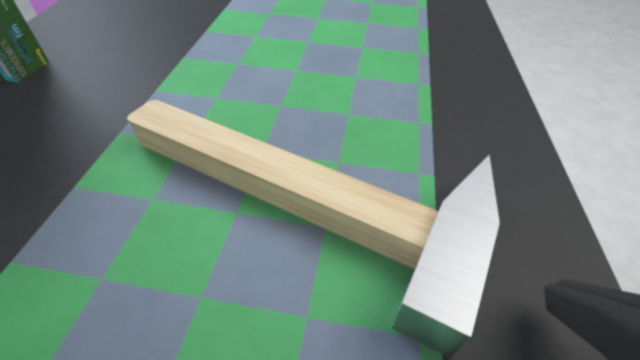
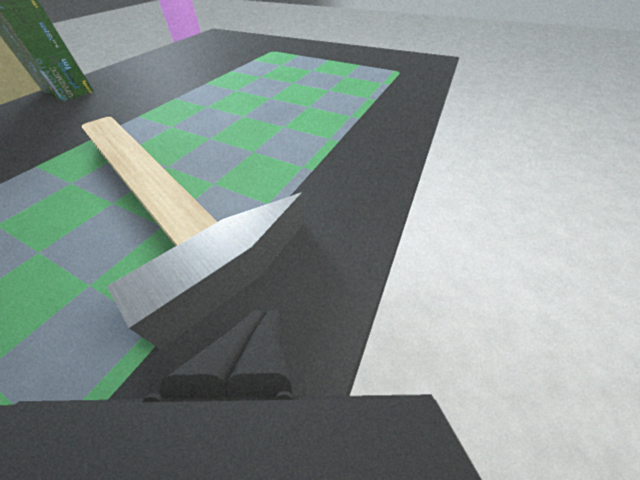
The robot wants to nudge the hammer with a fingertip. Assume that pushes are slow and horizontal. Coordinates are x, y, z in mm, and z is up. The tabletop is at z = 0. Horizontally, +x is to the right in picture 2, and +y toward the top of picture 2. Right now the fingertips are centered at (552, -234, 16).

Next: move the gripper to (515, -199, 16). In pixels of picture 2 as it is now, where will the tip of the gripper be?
(212, 264)

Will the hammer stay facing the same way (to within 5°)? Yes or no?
Yes

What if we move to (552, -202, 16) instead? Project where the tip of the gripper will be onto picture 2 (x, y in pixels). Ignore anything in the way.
(274, 268)
